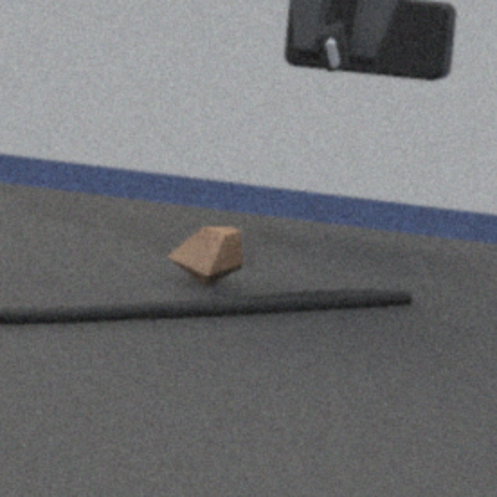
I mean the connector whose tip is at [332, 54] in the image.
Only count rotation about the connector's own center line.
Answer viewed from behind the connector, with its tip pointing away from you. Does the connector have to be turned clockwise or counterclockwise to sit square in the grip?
counterclockwise
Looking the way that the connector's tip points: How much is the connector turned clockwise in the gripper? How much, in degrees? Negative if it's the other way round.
18.4
